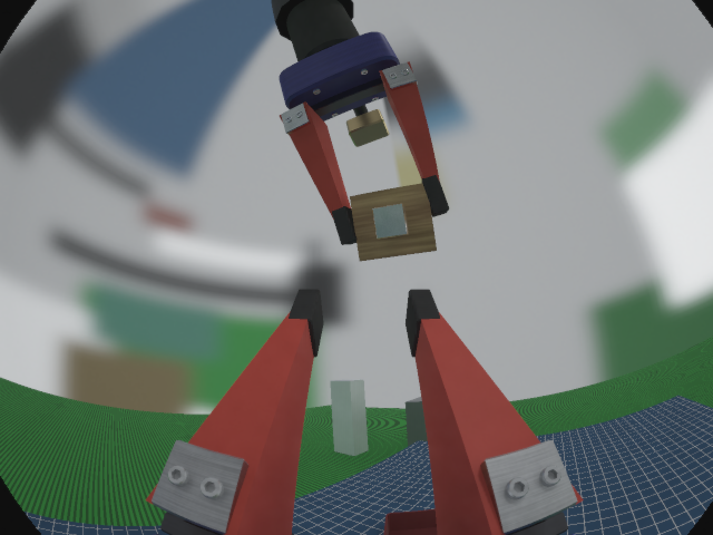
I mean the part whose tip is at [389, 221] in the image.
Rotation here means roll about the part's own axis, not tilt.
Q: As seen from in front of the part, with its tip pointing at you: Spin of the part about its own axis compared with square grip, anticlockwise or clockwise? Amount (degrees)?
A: Clockwise, 9.5°
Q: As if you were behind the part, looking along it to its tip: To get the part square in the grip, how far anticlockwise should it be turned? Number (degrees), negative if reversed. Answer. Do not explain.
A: -9.5
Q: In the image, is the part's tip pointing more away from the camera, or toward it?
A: Toward
